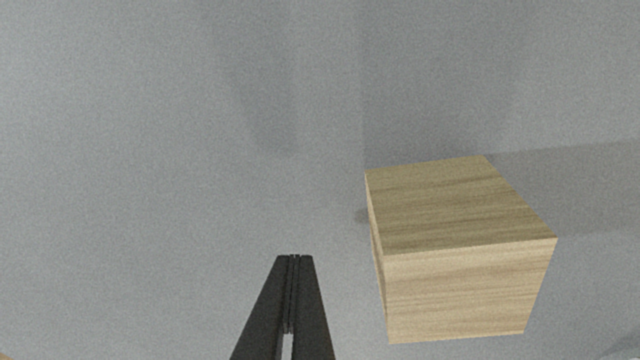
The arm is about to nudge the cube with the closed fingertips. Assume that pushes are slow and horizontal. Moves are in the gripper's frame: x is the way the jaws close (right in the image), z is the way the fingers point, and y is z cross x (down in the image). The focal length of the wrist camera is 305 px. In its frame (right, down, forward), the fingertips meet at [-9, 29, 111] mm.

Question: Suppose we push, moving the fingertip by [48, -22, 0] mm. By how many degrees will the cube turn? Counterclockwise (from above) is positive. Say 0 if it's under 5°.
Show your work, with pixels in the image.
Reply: The push goes from [295, 259] to [442, 212].
In the image, it goes mostly right.
The center of mass is at [437, 245].
The push's line passes above the center of mass.
Pushing right, above the center of mass, turns it clockwise.
Answer: -36
